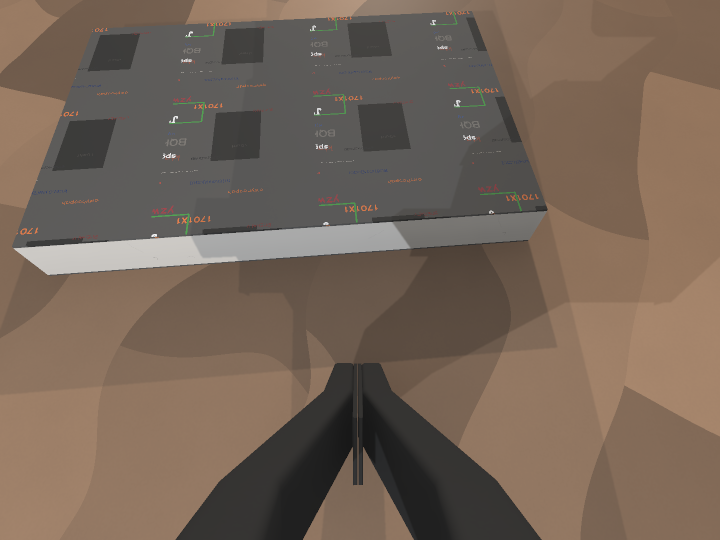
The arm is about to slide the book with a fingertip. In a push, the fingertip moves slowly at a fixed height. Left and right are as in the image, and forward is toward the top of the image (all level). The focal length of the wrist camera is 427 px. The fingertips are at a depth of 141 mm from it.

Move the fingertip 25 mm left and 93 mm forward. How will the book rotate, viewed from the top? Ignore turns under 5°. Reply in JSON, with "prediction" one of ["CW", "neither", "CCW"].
{"prediction": "neither"}

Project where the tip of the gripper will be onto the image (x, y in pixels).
[300, 174]

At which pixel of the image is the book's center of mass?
[290, 124]
